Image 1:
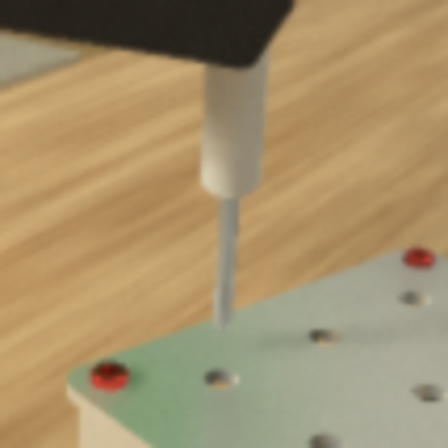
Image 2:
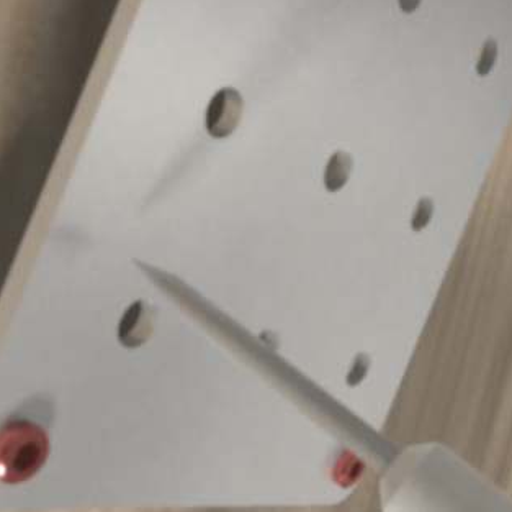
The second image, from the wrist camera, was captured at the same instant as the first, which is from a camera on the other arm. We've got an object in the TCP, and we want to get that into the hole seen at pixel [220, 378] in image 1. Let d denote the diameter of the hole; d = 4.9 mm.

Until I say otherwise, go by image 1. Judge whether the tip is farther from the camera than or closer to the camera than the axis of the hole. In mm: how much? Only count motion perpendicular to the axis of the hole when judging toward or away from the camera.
9 mm farther
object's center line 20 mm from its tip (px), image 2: (316, 403)
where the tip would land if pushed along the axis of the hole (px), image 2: (113, 250)
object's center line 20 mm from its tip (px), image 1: (227, 235)
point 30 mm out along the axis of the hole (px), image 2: (408, 456)
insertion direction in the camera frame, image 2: [-0.86, -0.36, 0.36]
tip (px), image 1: (221, 334)
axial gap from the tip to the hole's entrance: 2 mm
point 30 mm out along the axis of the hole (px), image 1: (232, 172)
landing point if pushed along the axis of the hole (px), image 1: (220, 348)
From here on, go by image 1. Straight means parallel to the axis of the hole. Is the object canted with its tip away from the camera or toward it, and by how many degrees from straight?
Tip away from the camera, 21.8°
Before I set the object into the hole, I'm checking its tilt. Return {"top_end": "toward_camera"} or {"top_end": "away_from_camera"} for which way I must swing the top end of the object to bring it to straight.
{"top_end": "away_from_camera"}
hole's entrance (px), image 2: (138, 323)
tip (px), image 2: (132, 260)
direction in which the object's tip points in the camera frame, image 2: [-0.79, -0.60, 0.08]
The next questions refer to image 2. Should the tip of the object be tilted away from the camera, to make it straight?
Yes
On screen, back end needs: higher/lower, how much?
Higher, 12.1°
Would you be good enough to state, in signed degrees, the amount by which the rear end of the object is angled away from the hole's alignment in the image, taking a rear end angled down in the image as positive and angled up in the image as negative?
+12.1°
